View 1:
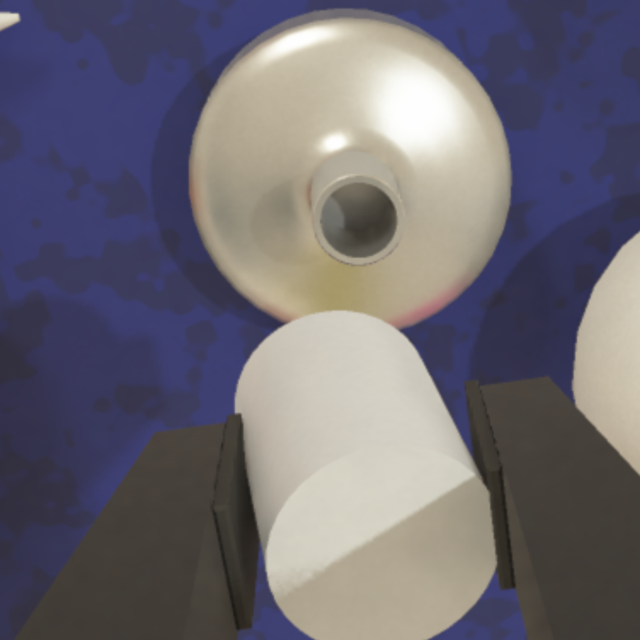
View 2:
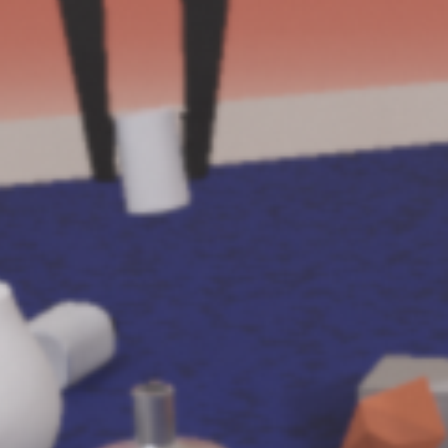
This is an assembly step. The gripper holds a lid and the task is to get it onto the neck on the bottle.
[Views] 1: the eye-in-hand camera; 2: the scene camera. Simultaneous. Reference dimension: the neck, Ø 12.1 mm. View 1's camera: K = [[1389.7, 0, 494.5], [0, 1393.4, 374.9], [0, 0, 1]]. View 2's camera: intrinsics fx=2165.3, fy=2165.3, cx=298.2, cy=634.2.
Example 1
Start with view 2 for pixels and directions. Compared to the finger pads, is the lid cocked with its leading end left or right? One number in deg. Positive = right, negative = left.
8
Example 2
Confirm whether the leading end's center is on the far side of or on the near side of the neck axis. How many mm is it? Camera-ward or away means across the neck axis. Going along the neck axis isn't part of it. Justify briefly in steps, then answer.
View 2: leading end at (159, 207), neck at (153, 389)
View 1: leading end at (333, 400), neck at (358, 220)
Let g be the gap along the axis, d the offset away from view 2's camera, and s the offset to the right in view 2
s ≈ 5.0 mm
In view 2 it looks 52.9 mm out along the axis: 0.95 g + 0.3 d = 52.9
In view 1 it looks 16.0 mm out along the axis: 0.22 g + 0.97 d - 0.07 s = 16.0
Solving: g = 54.2 mm, d = 4.6 mm
=> far side, 4.6 mm
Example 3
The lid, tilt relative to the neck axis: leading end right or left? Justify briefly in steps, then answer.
Leading end at (159, 207)
20 mm back along its center line: (147, 138)
If it were straight, that would be at (155, 138)
The difference has a component of 8.0 px left
At about 3.45 px/mm, that's 8.0 / 3.45 = 2.3 mm
Its tail end leans asin(2.3 / 20) = 7° that way, so its leading end points right
=> right
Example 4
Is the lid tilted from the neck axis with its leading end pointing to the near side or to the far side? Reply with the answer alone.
near side
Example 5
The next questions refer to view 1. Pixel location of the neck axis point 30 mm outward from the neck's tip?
(369, 281)
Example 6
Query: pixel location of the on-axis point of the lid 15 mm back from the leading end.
(359, 475)
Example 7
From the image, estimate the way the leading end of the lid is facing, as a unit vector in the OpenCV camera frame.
[-0.25, -0.41, 0.88]
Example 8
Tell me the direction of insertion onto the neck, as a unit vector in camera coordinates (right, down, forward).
[-0.13, -0.33, 0.94]
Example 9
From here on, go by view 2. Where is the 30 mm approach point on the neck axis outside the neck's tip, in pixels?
(147, 292)
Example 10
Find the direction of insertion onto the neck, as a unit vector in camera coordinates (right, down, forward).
[0.03, 0.91, 0.41]
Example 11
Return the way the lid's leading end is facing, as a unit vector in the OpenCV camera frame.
[0.15, 0.94, 0.32]
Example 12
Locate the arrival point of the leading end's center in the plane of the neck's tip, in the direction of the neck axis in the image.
(169, 383)
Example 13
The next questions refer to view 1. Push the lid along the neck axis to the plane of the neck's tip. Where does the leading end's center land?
(324, 257)
